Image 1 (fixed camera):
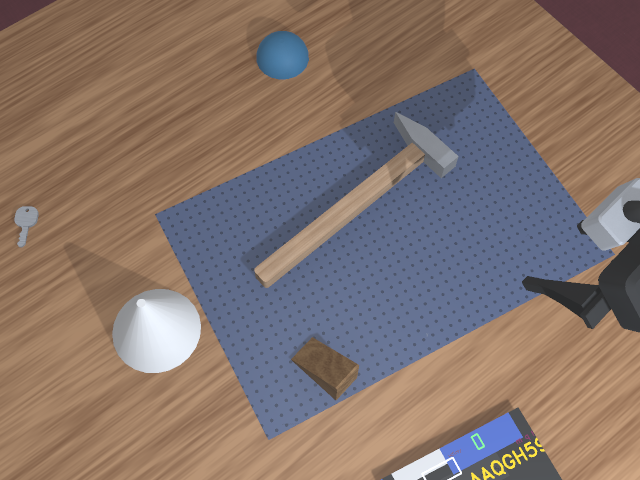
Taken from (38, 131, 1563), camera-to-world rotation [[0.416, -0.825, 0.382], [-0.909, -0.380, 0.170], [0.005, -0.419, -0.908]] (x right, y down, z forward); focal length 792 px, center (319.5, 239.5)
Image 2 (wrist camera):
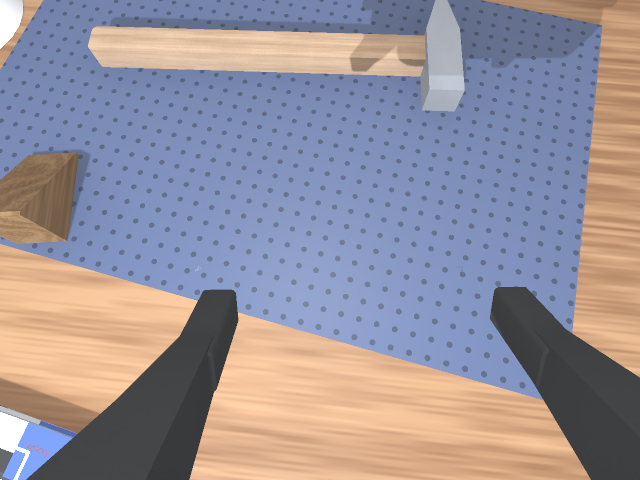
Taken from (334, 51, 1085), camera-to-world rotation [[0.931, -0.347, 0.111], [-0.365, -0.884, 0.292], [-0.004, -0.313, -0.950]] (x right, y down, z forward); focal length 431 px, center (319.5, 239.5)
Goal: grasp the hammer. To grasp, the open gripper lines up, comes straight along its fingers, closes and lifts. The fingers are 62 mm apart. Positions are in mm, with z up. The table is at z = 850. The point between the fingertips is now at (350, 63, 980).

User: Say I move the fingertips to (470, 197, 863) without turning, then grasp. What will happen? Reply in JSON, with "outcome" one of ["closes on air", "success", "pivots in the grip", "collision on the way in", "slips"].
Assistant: {"outcome": "success"}

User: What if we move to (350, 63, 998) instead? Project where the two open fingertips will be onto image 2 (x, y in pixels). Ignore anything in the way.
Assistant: (222, 292) and (522, 289)

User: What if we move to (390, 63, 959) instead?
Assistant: (377, 269) and (582, 267)

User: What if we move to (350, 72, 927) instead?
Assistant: (257, 310) and (426, 308)

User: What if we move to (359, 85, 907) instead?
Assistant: (274, 280) and (420, 279)
